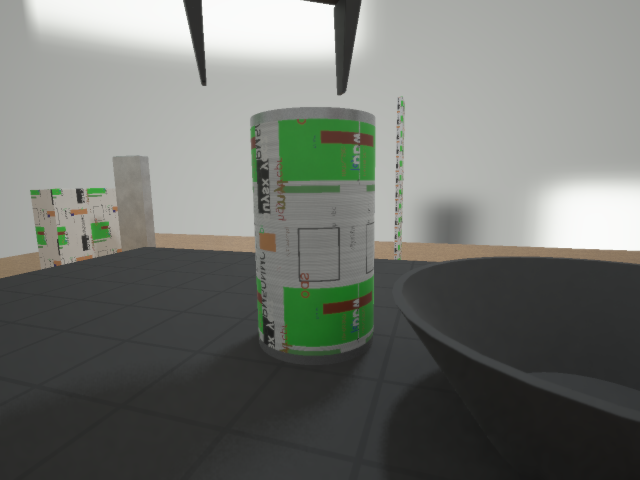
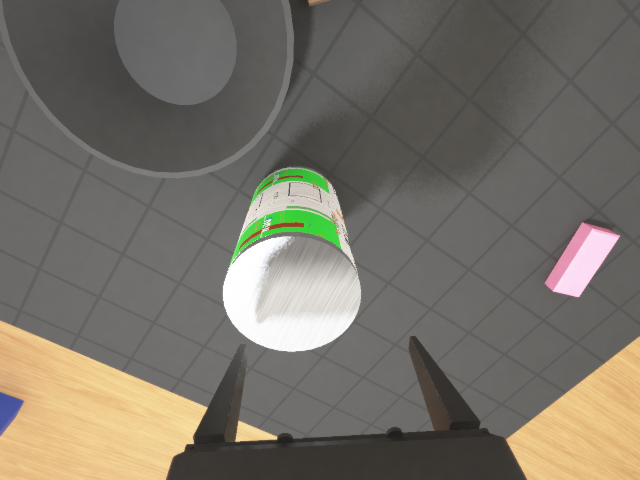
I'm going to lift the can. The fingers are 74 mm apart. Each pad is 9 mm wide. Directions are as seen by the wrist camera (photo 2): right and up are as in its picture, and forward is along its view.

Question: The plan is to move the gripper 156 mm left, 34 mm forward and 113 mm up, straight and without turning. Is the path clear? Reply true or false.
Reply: false

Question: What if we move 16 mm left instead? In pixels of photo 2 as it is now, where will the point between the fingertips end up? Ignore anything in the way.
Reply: (293, 346)

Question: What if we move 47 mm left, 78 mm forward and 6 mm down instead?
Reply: (254, 322)

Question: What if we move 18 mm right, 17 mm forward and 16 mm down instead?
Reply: (363, 368)

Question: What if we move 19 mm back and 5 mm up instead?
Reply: (329, 348)

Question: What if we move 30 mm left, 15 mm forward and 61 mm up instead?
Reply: (267, 215)

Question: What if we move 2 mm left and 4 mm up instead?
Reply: (324, 337)

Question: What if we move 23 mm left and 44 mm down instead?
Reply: (277, 443)

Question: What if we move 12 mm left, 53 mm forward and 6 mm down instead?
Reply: (306, 330)
